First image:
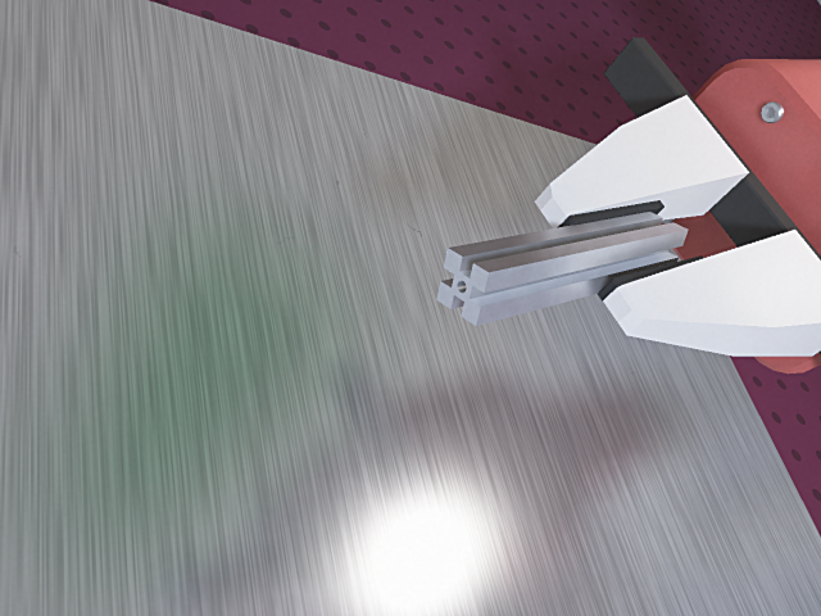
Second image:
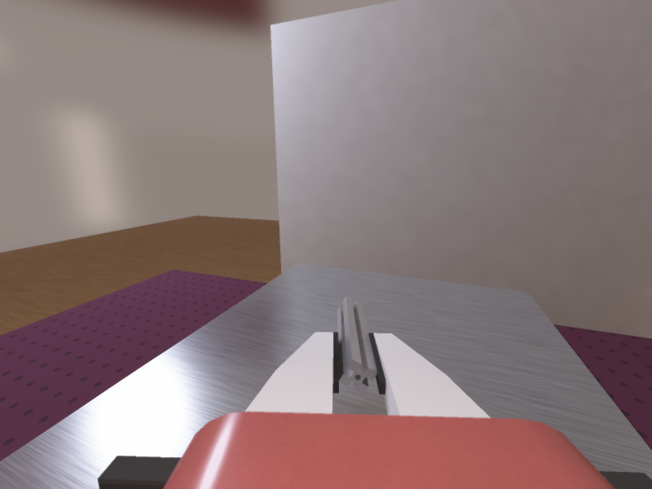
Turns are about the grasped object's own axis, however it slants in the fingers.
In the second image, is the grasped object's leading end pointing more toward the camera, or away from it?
away
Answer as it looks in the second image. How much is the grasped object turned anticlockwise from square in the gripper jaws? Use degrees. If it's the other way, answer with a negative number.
-28
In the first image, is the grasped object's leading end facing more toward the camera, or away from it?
toward
